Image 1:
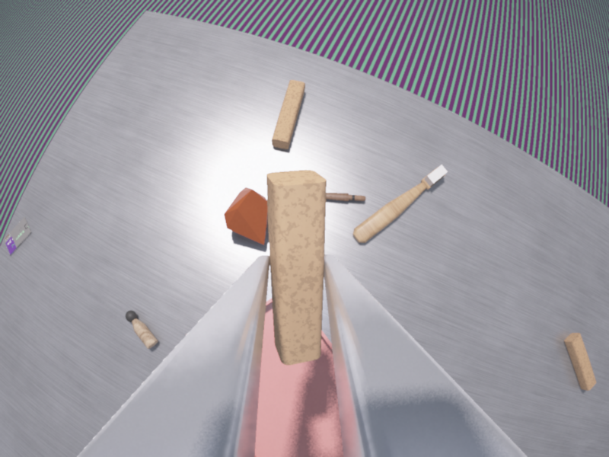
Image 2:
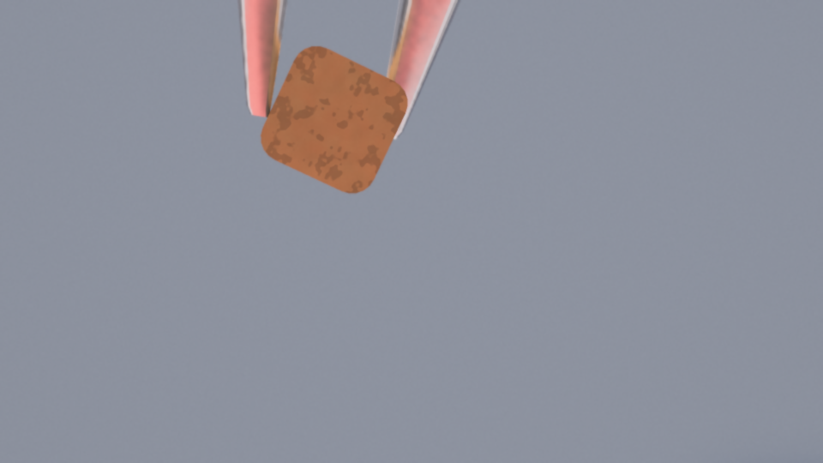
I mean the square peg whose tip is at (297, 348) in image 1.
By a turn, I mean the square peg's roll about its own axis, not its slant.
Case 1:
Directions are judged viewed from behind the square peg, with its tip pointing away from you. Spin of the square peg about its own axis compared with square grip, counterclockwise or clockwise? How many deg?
16 degrees counterclockwise

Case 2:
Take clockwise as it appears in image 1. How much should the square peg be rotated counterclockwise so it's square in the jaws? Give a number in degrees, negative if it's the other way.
-16

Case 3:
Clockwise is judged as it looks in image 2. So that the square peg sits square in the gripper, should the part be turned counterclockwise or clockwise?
Counterclockwise

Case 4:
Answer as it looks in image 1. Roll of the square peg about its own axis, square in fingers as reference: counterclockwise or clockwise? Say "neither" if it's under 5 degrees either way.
Counterclockwise
